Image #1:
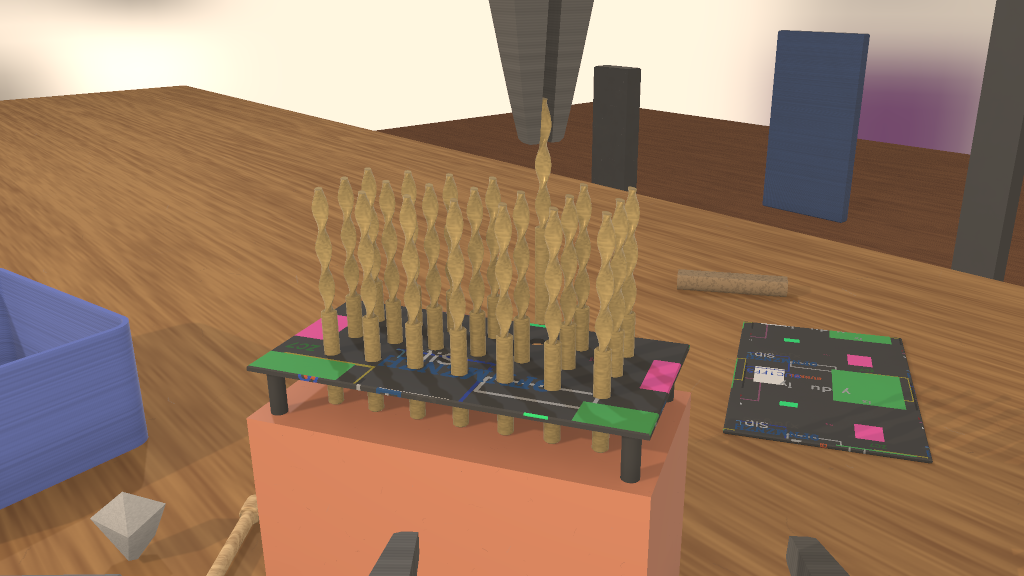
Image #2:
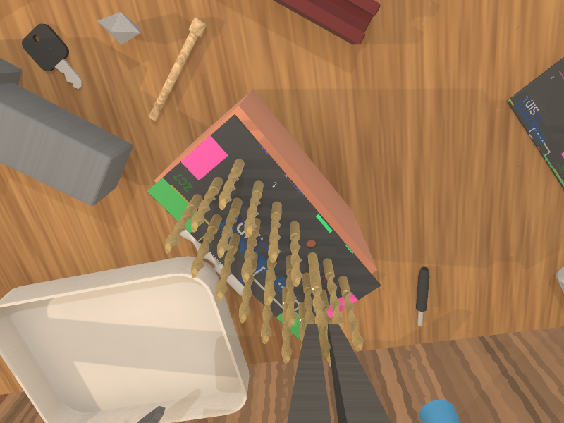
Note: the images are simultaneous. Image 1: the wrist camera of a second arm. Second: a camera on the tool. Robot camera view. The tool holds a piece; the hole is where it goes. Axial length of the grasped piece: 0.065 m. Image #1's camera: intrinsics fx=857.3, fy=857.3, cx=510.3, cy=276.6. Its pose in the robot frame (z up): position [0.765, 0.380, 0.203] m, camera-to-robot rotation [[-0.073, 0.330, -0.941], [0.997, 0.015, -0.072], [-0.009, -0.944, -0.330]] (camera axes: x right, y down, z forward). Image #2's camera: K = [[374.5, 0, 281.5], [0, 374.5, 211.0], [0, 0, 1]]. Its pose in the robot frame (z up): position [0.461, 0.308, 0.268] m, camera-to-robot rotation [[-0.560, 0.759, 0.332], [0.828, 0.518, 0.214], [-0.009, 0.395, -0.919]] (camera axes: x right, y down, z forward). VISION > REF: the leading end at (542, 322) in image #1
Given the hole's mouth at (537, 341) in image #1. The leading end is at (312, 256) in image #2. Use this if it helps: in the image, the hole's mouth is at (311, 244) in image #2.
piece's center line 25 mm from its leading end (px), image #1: (542, 241)
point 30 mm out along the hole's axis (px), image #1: (537, 246)
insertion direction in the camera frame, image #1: [0.01, 0.94, 0.33]
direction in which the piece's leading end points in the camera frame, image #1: [0.01, 0.94, 0.33]
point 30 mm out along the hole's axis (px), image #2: (315, 277)
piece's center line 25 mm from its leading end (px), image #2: (316, 285)
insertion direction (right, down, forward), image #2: [0.01, -0.39, 0.92]
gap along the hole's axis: 7.0 mm
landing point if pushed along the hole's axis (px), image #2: (311, 249)
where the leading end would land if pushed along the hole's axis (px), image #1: (542, 344)
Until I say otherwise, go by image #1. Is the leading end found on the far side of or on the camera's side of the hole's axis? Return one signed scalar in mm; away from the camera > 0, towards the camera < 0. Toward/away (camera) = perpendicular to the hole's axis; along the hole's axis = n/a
-2.1
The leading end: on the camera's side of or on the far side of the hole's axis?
camera's side
